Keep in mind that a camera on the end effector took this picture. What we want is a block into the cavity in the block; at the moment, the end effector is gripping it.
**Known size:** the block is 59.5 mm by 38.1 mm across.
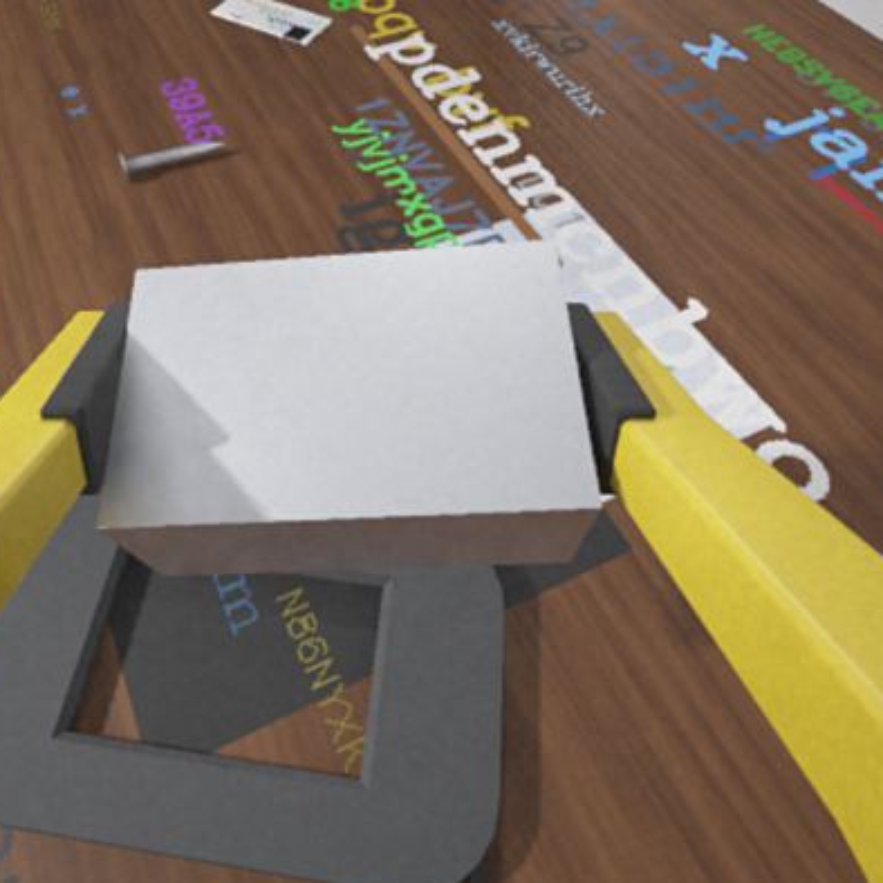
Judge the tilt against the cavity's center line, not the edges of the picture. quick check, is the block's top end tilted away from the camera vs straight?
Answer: no
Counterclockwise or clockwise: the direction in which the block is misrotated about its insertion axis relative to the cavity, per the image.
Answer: counterclockwise
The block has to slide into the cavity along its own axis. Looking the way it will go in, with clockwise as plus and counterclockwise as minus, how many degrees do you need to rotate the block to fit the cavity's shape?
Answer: +8°
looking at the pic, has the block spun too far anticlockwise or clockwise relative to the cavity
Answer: anticlockwise
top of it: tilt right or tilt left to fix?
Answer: right
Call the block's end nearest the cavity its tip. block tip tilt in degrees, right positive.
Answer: 8
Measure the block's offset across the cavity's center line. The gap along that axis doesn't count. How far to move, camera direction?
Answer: 7.1 mm toward the camera.
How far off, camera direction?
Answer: 7.1 mm too far from the camera.
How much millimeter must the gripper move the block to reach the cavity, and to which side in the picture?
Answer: 29.5 mm to the left
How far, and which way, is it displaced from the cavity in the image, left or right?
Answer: 29.5 mm right
